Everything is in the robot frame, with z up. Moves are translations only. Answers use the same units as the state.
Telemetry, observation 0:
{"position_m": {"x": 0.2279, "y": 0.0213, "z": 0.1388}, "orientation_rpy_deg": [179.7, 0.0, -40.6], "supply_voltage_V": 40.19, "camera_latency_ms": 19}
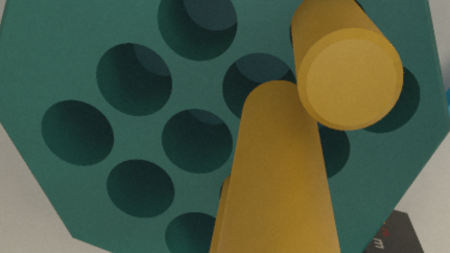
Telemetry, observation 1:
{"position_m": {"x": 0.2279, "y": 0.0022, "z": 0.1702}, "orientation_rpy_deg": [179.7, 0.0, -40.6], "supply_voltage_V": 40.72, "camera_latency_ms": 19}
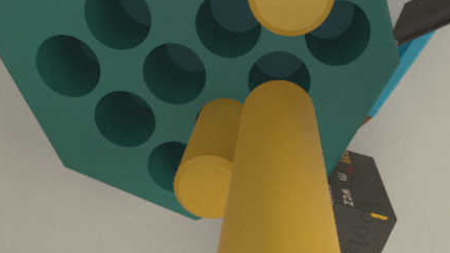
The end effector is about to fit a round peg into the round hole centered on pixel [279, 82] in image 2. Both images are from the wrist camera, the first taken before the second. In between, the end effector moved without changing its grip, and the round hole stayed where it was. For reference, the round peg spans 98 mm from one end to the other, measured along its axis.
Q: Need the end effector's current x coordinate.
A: 0.2279 m
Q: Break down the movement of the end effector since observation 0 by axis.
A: {"x": 0.0000, "y": -0.0191, "z": 0.0314}
